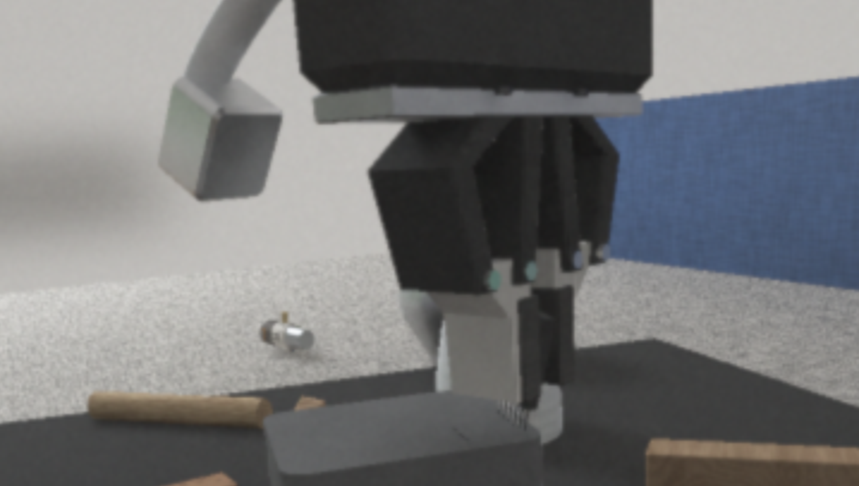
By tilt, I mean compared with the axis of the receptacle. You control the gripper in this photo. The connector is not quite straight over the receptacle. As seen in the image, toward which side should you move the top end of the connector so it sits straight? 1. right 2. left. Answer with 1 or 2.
2
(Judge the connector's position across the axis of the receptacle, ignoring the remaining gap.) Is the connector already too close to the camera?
Yes
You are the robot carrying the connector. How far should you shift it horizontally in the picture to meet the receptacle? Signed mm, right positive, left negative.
-14.0 mm
